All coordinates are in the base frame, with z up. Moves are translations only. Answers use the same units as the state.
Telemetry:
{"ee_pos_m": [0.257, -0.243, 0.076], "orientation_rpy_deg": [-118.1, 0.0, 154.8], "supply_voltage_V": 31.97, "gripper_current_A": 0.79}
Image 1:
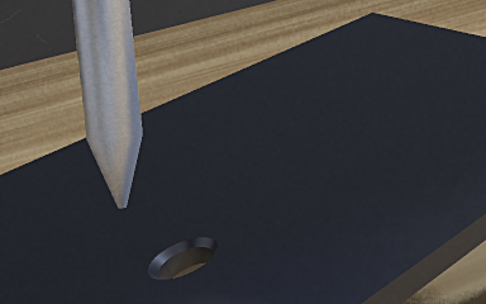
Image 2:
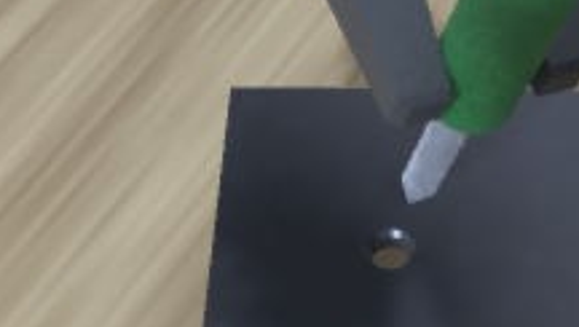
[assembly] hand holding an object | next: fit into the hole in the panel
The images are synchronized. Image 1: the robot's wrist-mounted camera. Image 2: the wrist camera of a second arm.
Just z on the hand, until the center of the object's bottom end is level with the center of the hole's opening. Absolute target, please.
[0.257, -0.243, 0.068]
